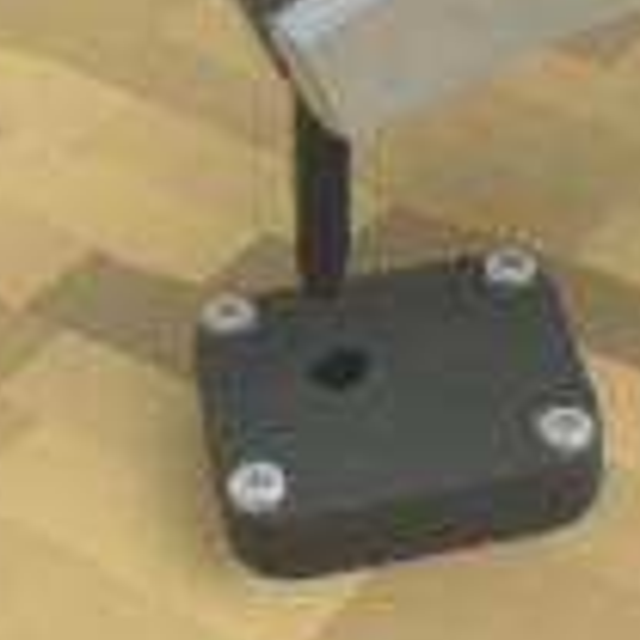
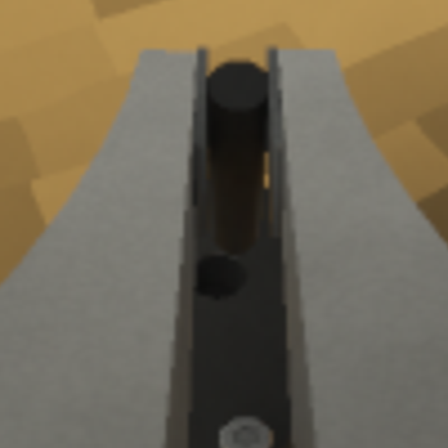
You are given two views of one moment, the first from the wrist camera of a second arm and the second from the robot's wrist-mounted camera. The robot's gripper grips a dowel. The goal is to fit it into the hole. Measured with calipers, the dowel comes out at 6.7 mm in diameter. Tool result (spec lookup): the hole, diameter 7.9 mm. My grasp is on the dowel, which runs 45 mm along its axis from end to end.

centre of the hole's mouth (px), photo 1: (338, 366)
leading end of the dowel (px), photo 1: (322, 291)
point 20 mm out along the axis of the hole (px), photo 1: (315, 245)
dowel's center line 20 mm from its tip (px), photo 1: (321, 151)
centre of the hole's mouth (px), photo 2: (217, 275)
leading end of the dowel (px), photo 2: (234, 241)
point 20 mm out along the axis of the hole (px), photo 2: (215, 202)
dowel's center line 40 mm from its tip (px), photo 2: (238, 104)
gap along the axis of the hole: 10.7 mm
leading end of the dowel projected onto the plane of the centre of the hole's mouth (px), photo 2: (235, 278)
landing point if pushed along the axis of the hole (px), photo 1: (333, 354)
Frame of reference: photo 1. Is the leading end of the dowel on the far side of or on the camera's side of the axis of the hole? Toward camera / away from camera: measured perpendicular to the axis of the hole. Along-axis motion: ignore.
far side
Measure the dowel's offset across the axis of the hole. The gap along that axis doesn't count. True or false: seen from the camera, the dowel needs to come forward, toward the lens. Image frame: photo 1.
True
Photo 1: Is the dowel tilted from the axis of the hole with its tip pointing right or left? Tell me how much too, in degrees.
left, 9 degrees
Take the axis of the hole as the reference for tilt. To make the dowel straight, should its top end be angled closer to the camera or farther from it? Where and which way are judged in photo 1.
It should be angled closer to the camera.
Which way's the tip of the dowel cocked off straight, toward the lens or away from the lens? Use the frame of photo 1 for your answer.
Toward
